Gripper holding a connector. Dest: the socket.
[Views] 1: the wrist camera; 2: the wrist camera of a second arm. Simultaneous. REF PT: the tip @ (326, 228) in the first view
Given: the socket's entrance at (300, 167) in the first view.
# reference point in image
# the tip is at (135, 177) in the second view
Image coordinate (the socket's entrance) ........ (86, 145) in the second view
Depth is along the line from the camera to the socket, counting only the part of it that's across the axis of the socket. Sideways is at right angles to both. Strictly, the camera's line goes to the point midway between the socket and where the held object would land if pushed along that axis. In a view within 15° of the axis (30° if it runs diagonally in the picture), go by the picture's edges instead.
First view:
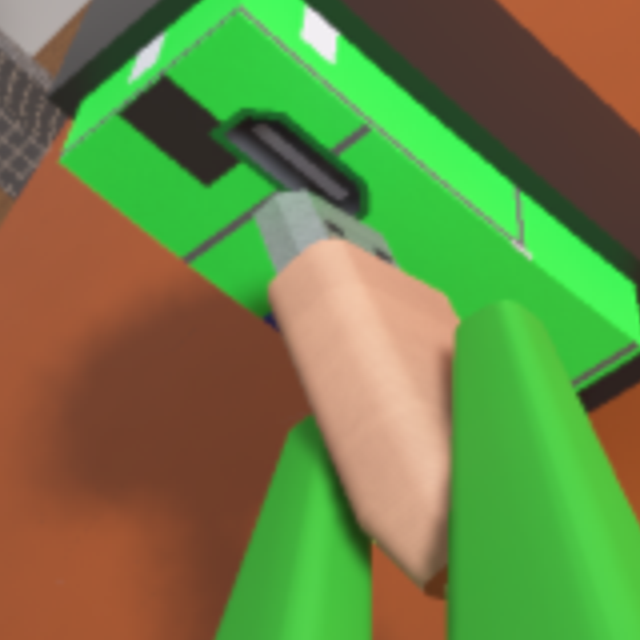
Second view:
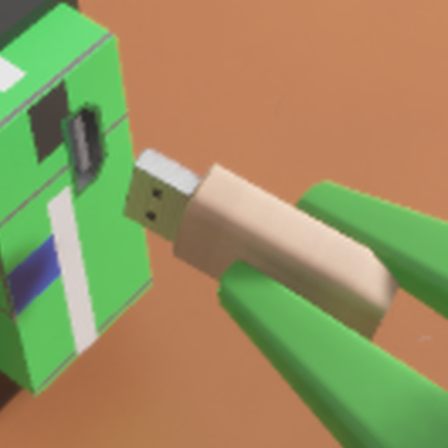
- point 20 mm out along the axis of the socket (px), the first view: (278, 316)
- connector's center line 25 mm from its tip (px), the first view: (426, 437)
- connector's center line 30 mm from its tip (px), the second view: (325, 284)
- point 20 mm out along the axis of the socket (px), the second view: (193, 217)
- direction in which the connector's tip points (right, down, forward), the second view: [-0.88, -0.46, 0.15]
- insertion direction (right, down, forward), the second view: [-0.77, -0.41, 0.49]
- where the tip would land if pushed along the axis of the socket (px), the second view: (96, 151)
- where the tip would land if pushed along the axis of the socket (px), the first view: (332, 175)
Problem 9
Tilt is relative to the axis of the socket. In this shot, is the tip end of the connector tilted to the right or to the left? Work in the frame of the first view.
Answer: It's tilted to the left.
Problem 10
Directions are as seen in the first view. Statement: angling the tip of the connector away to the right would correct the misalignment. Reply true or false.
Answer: true
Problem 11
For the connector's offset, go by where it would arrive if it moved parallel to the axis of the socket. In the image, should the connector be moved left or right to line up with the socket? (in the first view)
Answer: Left
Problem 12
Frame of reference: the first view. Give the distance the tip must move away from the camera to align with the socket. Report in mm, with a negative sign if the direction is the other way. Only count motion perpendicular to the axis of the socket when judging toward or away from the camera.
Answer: -0.4
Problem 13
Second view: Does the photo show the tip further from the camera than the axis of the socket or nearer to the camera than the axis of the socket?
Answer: further
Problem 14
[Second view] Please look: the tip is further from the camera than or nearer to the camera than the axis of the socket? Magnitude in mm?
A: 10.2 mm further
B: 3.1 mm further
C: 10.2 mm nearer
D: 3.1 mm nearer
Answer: B
